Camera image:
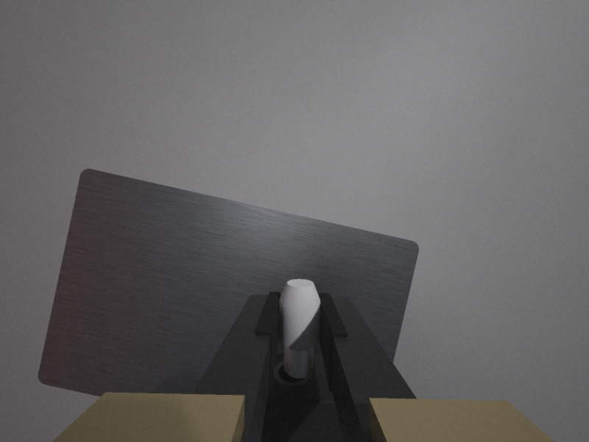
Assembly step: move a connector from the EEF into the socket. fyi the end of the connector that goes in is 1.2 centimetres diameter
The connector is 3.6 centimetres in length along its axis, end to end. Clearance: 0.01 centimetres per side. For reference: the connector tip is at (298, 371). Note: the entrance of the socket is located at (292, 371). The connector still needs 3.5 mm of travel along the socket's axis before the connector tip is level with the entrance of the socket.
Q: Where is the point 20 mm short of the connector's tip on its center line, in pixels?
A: (299, 322)
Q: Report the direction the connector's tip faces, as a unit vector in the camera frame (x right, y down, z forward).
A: [-0.02, 1.00, 0.02]
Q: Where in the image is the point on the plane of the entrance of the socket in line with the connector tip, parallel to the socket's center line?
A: (298, 379)
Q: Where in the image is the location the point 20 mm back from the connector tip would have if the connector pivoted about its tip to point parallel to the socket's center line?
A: (298, 322)
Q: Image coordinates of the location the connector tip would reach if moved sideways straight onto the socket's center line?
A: (292, 363)
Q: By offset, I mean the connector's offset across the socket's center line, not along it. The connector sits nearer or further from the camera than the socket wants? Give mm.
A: Nearer, 5 mm.
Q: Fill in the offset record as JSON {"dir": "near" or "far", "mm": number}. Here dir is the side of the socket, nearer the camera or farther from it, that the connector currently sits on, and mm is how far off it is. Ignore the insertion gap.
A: {"dir": "near", "mm": 5}
